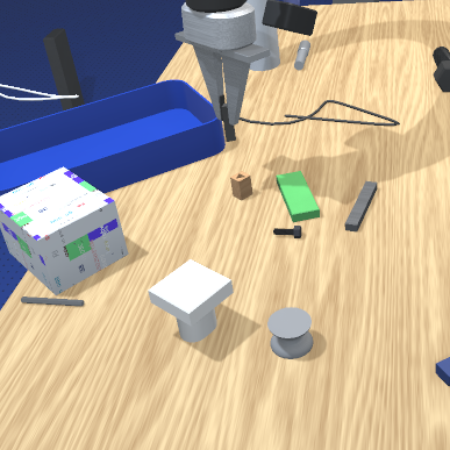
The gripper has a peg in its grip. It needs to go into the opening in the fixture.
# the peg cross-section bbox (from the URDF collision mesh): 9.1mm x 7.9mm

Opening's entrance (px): [240, 176]
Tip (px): [230, 140]
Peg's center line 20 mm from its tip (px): [228, 120]
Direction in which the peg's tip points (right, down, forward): [0.11, 0.83, 0.54]
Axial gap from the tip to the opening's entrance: 36.0 mm
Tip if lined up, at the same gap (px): [235, 142]
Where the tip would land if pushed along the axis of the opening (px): [235, 173]

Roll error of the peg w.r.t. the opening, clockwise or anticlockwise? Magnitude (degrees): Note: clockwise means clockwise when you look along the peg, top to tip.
Unclear from this view: somewhere between 28 deg clockwise and 25 deg anticlockwise. I'd look again from closer, or from another side.

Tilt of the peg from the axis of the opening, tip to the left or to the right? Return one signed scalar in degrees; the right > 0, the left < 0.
0

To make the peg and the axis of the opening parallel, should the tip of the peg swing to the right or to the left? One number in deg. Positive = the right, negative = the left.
0

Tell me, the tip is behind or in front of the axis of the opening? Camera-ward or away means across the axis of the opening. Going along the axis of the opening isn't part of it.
Behind

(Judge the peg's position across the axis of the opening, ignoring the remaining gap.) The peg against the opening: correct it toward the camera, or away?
toward the camera
